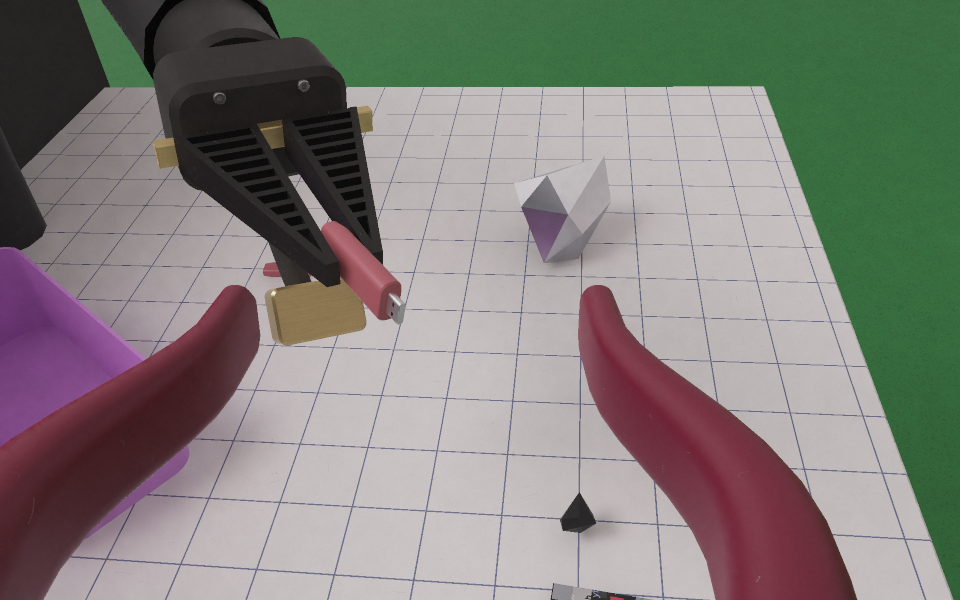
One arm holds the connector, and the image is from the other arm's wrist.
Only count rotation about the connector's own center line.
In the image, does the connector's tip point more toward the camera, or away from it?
Toward
